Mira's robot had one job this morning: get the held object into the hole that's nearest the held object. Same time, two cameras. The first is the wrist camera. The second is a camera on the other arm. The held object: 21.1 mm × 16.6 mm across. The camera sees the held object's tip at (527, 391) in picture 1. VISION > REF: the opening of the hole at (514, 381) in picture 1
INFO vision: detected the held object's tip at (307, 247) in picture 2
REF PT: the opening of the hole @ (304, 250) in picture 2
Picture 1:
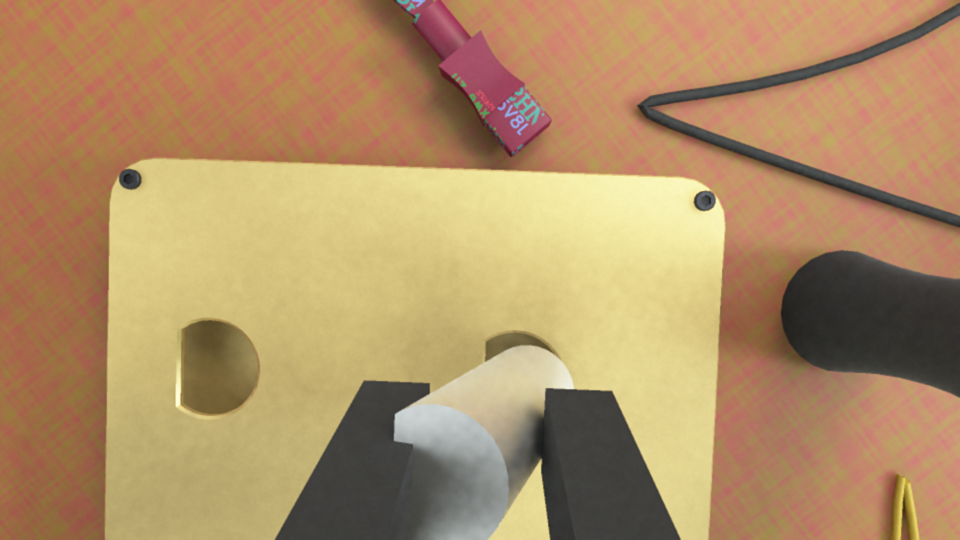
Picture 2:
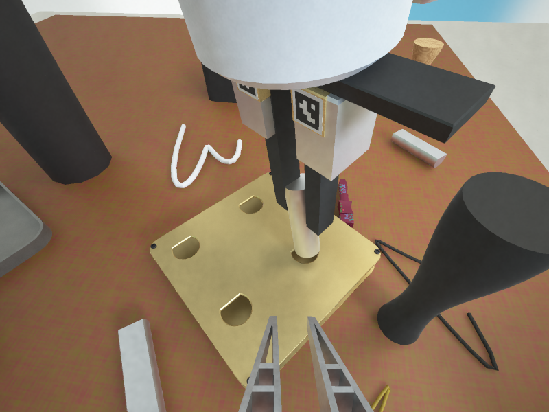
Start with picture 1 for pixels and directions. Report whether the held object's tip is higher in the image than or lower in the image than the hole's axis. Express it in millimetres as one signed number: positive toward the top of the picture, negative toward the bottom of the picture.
-0.5

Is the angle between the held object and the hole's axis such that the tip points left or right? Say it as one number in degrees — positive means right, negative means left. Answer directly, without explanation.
14.0

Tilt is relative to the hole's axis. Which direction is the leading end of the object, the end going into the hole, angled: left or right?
right

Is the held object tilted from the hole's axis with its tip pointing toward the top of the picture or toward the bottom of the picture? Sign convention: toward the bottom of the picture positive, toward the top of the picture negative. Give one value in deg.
1.4

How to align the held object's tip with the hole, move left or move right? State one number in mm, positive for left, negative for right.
2.8

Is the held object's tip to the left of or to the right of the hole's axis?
Right
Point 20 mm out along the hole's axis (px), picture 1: (516, 400)
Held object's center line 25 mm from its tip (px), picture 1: (502, 415)
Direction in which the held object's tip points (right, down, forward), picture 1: [0.26, -0.02, 0.97]
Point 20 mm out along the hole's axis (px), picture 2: (306, 237)
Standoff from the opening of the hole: 8.5 mm
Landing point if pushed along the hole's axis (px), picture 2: (306, 253)
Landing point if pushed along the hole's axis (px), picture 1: (526, 383)

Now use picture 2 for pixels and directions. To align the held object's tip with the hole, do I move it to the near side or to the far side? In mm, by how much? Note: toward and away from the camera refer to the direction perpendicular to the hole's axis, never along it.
2.0 mm to the far side

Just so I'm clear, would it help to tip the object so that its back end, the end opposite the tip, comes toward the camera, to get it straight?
Yes

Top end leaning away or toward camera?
away

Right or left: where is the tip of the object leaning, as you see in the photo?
right

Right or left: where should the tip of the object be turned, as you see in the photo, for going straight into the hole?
left
